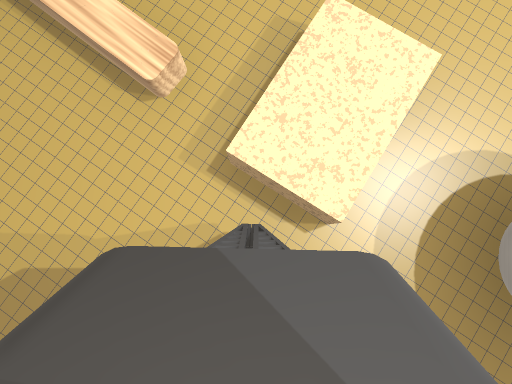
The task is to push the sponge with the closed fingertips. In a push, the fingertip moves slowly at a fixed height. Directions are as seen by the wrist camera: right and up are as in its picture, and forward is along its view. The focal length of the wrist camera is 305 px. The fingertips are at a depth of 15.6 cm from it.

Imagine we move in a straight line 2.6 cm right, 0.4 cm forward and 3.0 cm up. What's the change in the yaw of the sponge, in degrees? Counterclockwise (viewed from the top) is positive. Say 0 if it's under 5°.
0

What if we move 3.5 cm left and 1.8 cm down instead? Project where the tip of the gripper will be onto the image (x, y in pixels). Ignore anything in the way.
[183, 272]

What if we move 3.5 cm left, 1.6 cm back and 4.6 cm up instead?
[173, 143]

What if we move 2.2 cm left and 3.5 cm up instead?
[208, 171]
